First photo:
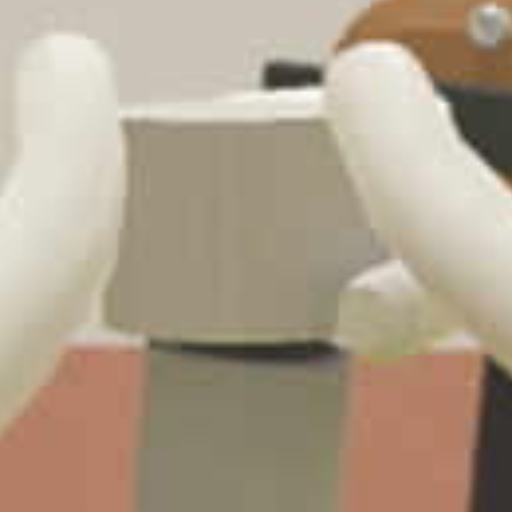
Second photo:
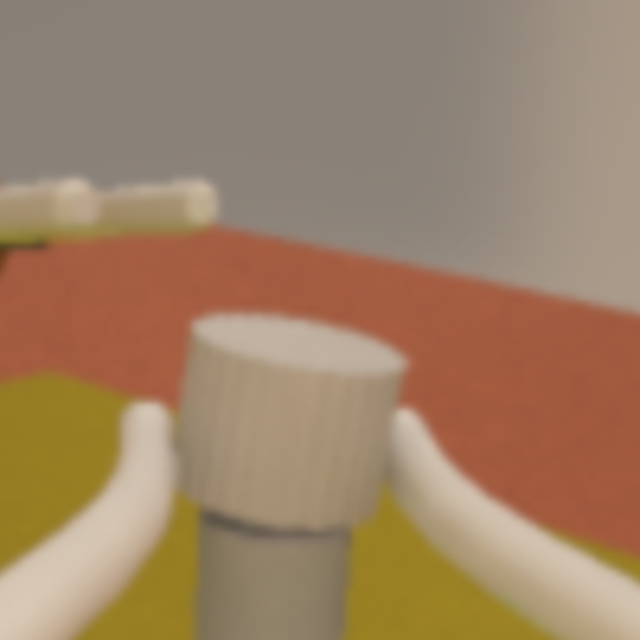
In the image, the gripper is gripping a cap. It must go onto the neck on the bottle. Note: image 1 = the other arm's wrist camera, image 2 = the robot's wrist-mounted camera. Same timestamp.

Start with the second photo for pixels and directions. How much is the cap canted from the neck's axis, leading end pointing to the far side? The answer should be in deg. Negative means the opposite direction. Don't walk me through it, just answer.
0

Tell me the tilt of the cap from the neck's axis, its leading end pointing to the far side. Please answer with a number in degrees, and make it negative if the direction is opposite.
0
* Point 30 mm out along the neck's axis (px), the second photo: [291, 237]
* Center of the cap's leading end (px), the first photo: [247, 321]
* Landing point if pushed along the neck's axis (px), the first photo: [245, 347]
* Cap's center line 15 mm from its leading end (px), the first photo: [244, 129]
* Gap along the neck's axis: 2.1 mm
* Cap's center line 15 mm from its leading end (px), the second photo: [296, 357]

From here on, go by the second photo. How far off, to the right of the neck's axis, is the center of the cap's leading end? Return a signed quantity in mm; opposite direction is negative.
-0.4

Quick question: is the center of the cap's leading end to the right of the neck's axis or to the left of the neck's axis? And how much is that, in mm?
Left, 0.4 mm
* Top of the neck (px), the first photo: [249, 343]
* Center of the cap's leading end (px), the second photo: [273, 490]
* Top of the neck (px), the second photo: [276, 514]

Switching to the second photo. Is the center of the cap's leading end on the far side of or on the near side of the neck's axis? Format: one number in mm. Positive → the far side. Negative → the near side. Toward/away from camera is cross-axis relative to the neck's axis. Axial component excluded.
1.6
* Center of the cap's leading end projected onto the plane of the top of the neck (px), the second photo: [272, 508]

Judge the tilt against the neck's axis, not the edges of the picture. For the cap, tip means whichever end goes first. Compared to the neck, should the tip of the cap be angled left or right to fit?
Right.

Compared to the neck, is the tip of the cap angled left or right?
Left.
